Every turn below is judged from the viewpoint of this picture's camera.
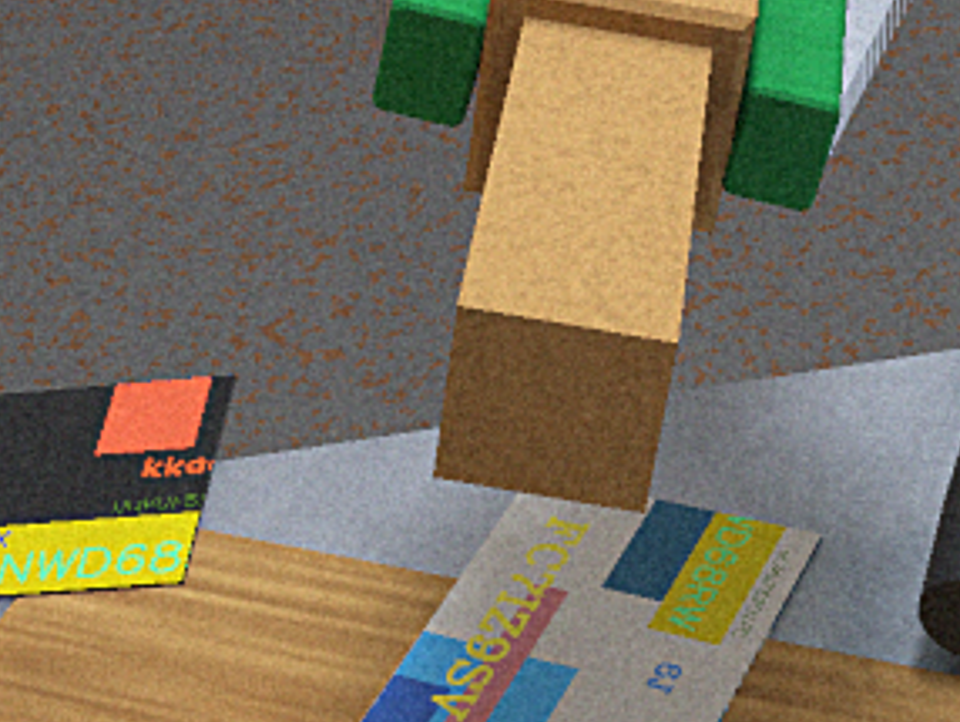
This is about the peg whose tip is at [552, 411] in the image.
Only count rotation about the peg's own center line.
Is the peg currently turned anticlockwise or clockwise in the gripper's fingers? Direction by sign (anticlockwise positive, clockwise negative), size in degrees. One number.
4.1
